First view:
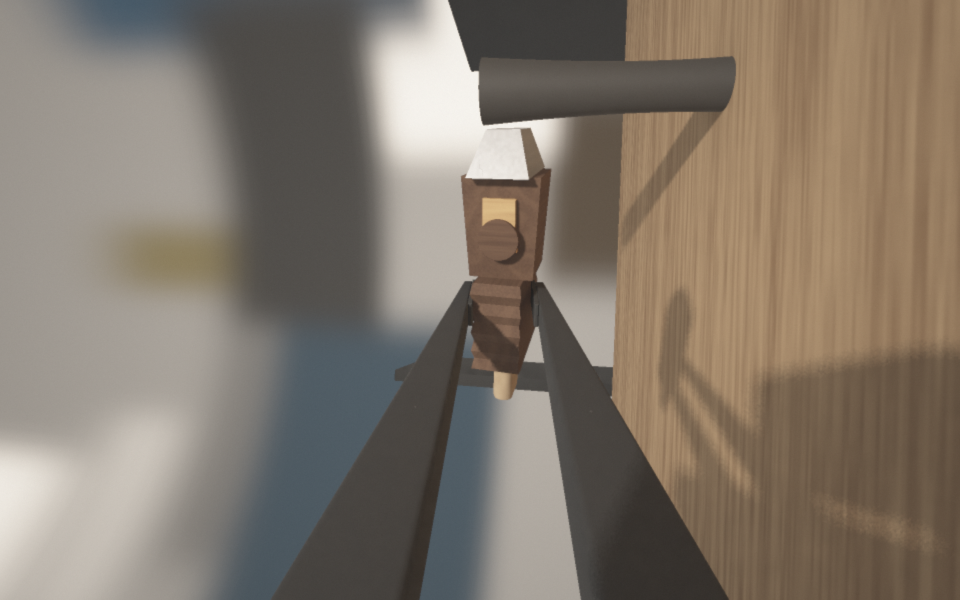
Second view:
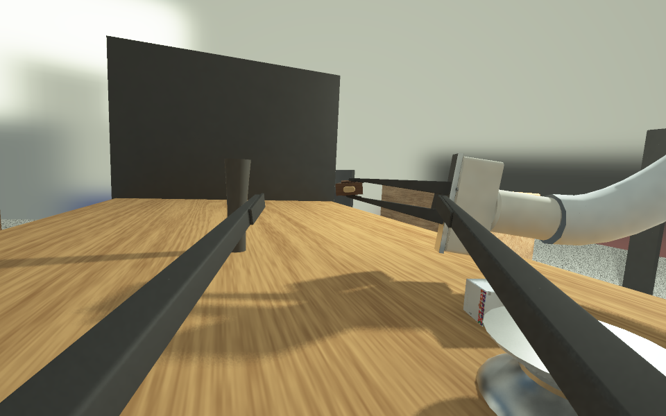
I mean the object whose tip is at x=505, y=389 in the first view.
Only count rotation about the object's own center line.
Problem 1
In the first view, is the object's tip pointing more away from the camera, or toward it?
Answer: Away
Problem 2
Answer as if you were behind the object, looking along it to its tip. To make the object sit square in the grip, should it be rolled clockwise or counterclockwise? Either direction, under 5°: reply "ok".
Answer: Counterclockwise
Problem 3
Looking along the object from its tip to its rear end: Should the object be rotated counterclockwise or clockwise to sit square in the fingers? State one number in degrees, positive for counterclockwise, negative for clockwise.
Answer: -12
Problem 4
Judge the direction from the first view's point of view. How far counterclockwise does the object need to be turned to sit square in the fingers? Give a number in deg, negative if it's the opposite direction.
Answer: +12
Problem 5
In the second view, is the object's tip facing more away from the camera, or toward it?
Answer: Toward
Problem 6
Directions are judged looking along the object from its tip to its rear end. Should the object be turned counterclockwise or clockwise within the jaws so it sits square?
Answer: Clockwise
